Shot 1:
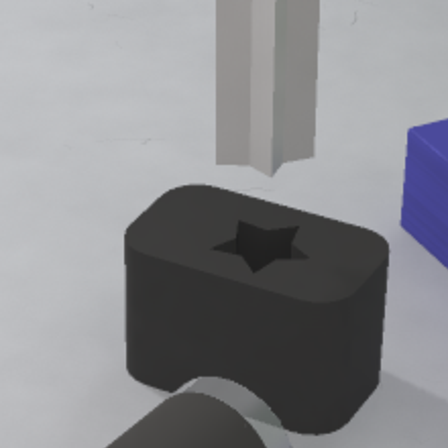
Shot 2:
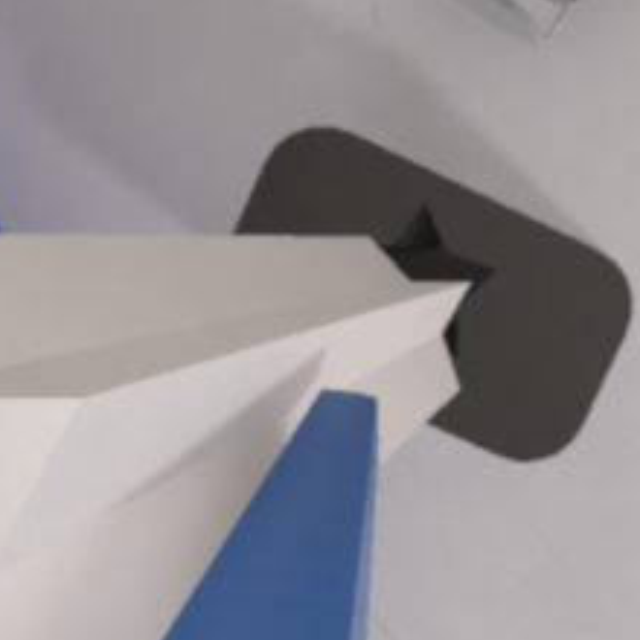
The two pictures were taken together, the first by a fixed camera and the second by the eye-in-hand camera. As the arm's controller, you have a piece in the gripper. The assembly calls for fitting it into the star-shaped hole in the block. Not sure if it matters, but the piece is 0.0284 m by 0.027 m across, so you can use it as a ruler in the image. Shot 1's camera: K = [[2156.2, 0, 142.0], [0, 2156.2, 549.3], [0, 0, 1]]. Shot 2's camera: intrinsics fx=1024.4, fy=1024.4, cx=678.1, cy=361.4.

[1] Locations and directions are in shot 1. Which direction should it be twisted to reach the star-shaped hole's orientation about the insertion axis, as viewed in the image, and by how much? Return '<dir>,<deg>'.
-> clockwise,19
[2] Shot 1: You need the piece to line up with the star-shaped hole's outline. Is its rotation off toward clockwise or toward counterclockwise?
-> It's off toward counterclockwise.
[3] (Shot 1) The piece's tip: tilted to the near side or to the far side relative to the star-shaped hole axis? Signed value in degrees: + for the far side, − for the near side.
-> -2
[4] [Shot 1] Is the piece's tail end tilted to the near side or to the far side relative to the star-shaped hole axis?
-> Far side
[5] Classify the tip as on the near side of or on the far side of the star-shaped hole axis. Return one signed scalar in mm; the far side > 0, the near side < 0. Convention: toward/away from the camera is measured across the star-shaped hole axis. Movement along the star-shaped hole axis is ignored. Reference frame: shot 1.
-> 7
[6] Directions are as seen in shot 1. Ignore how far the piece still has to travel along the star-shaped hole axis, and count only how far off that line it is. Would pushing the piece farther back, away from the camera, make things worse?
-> Yes
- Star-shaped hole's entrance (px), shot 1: (262, 245)
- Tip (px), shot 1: (262, 153)
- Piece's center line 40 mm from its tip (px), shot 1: (264, 21)
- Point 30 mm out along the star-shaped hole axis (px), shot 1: (265, 153)
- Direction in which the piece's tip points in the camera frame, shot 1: [0.02, 0.79, 0.61]
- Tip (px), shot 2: (389, 327)
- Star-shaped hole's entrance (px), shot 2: (416, 285)
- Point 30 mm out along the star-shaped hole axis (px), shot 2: (377, 287)
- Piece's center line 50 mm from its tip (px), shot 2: (294, 365)
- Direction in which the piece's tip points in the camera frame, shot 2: [-0.06, -0.12, 0.99]
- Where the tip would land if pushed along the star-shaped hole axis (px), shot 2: (422, 320)
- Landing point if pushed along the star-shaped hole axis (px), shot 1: (259, 233)
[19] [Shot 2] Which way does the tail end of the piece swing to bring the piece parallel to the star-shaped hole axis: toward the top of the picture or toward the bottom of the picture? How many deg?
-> Up, 2°
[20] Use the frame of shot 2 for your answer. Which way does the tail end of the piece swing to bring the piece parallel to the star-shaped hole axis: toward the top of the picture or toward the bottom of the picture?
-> Up
